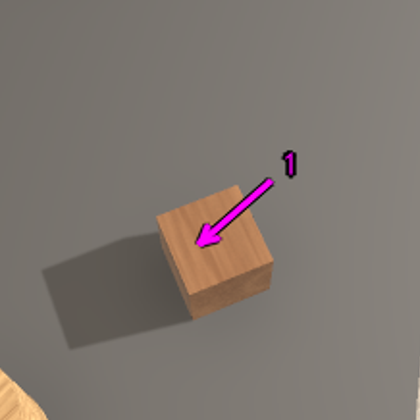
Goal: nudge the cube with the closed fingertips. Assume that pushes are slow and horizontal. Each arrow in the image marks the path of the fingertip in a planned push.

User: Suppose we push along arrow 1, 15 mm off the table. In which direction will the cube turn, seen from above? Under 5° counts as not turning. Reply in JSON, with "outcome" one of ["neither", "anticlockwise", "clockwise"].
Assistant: {"outcome": "anticlockwise"}
